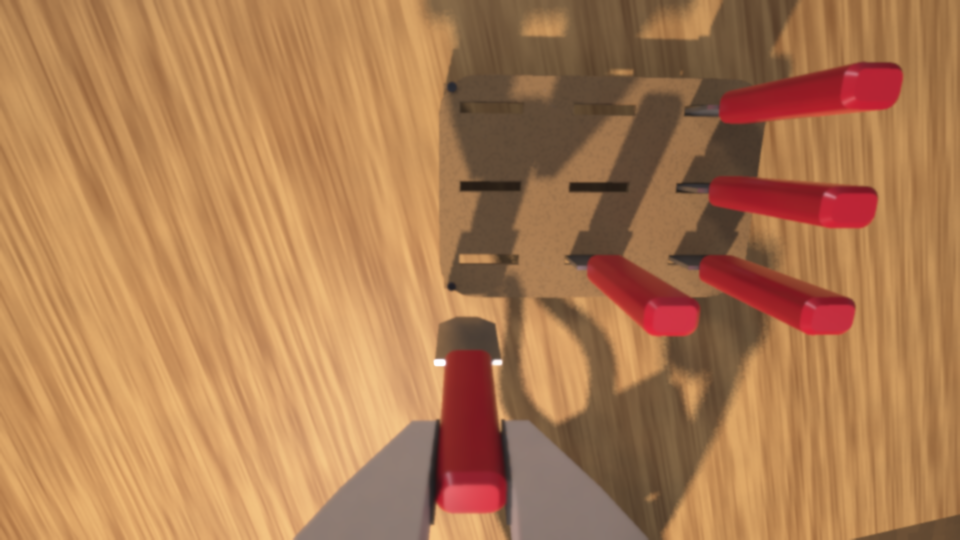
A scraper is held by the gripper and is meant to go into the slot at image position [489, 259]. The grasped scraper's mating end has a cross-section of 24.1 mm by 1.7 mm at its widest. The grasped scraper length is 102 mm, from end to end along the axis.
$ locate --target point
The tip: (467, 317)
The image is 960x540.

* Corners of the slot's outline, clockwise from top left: (459, 254), (518, 254), (518, 264), (459, 264)
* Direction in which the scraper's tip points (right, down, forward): [-0.02, -0.30, 0.95]
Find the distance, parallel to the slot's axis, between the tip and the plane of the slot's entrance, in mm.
Can't tell exactly from nearly end-on: probably 0 to 21 mm. A side view would settle it.
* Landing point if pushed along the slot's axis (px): (466, 309)
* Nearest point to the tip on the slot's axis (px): (491, 264)
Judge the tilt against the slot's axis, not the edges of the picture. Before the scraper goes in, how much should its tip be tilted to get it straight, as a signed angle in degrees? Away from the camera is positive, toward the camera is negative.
+4°
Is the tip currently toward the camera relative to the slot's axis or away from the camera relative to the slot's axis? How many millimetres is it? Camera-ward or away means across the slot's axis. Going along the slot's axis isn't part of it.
Away, 21 mm
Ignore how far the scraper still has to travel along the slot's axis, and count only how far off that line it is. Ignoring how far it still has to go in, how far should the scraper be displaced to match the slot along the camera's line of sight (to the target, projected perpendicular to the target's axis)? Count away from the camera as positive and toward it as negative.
-21 mm
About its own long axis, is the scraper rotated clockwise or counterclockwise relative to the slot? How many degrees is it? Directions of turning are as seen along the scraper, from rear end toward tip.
Counterclockwise, 1°
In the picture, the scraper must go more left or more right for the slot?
More right
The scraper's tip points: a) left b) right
b
